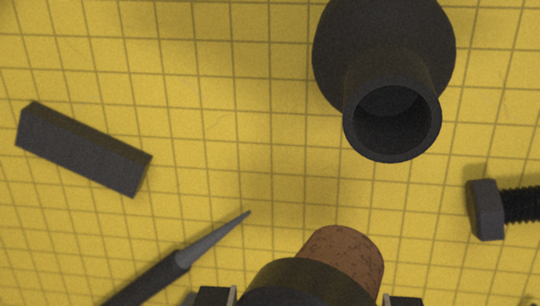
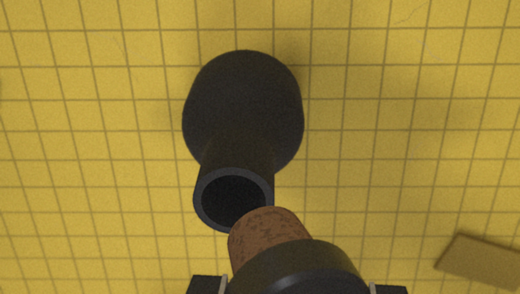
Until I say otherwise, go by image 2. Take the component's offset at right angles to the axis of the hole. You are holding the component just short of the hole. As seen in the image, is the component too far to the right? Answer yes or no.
Yes
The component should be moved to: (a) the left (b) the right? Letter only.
a
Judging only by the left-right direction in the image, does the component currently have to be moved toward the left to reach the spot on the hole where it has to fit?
Yes
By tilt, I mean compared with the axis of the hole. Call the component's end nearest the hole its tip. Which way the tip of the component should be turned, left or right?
It should be turned to the right.
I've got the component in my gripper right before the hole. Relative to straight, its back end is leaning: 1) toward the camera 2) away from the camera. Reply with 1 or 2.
1
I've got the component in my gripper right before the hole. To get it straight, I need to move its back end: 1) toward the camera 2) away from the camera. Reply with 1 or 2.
2
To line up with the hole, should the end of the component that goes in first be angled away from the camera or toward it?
toward
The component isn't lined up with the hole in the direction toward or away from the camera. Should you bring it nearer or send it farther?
Farther
